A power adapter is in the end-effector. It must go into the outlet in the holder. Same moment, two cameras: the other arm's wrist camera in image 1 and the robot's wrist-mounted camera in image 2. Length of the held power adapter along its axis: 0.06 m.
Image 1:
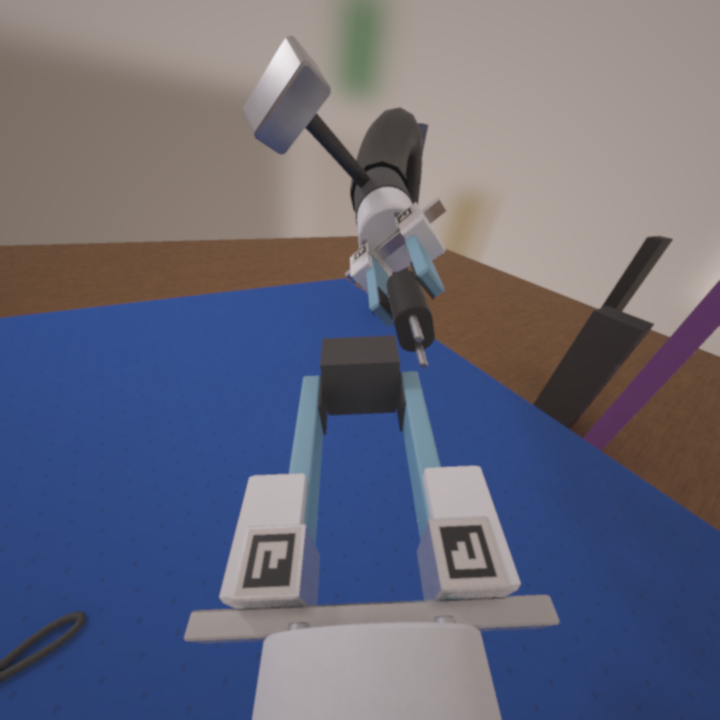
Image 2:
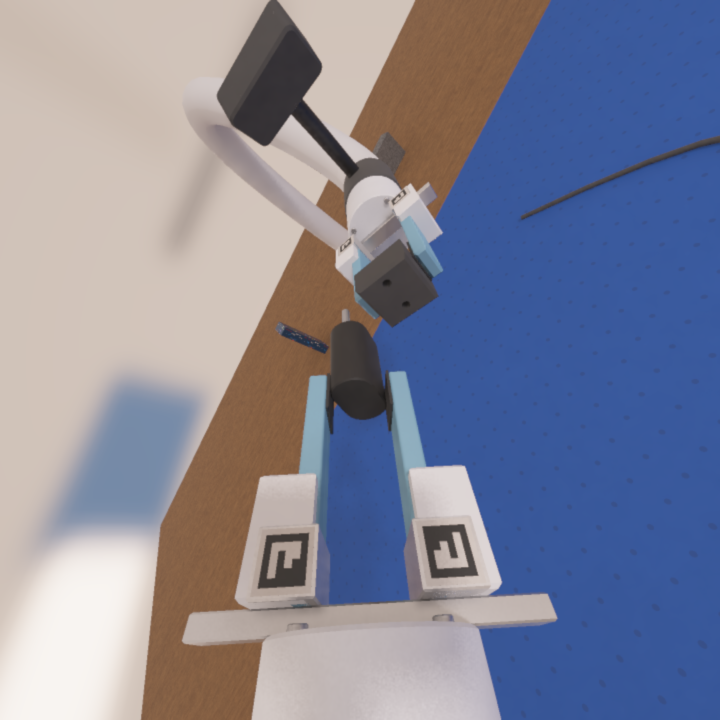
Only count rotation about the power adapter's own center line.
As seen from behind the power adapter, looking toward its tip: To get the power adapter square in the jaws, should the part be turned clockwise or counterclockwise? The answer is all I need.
Clockwise
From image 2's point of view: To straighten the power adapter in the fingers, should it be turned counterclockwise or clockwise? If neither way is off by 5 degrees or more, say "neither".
Clockwise
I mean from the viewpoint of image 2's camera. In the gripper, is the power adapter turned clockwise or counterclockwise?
Counterclockwise
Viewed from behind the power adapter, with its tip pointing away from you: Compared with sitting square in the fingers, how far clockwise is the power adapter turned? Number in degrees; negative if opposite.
-24.8
